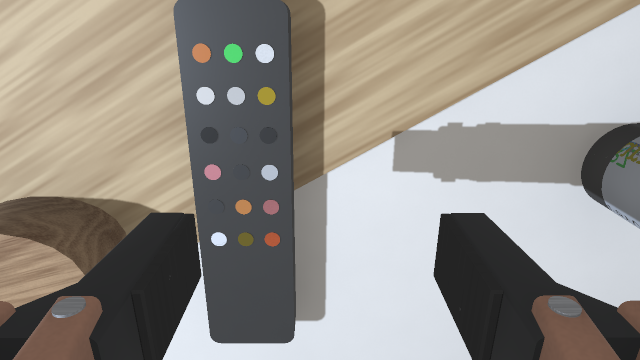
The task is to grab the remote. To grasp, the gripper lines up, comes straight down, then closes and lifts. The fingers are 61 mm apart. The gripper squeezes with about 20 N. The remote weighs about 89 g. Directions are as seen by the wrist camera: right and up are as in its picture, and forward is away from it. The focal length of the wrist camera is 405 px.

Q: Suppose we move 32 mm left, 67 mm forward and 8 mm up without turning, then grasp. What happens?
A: The fingers miss it, and close on air.
